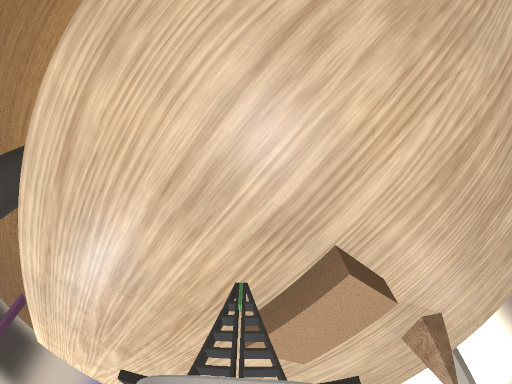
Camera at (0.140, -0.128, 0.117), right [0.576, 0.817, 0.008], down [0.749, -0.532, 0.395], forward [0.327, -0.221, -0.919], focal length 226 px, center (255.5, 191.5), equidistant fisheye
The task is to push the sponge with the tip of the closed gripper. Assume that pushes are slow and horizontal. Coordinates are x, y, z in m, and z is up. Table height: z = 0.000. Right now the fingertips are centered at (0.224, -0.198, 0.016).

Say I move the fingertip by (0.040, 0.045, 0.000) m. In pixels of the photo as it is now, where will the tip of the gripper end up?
(329, 289)

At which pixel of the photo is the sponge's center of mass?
(318, 317)

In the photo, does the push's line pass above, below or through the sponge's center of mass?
Above it

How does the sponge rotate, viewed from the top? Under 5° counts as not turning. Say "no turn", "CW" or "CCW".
CW

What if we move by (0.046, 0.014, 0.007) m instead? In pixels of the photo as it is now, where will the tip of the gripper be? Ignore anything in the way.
(295, 318)

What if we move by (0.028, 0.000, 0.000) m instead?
(265, 307)
